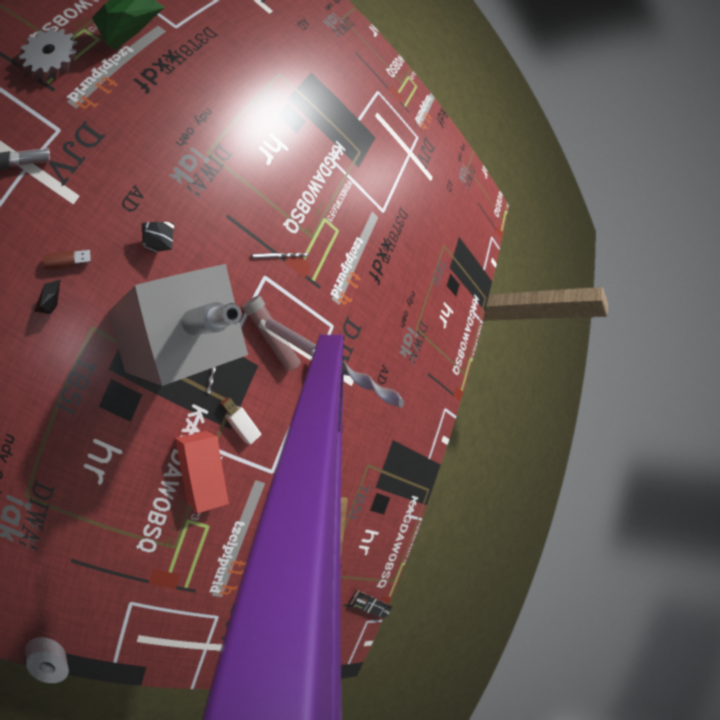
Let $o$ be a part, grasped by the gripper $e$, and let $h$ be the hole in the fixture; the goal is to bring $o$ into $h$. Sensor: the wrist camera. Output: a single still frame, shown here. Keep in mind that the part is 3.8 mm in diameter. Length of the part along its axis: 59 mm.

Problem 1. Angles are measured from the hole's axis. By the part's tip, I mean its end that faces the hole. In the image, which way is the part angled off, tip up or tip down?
Tip up

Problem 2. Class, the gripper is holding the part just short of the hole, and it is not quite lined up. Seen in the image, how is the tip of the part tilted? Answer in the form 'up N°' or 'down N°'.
up 23°

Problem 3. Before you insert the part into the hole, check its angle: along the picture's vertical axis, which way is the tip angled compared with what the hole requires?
Up

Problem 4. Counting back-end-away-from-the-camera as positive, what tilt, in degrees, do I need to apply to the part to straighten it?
-3 degrees

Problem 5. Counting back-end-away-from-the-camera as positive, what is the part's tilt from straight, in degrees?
3 degrees

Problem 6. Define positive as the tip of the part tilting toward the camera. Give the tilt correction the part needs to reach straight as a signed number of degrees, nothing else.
-3

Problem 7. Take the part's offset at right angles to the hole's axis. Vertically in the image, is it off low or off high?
Low

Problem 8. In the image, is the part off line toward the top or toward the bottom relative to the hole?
Toward the bottom

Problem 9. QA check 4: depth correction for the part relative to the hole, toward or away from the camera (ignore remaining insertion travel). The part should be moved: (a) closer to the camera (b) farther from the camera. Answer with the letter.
a

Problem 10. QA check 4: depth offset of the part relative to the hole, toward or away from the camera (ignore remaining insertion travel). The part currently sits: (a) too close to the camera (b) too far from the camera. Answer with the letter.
b
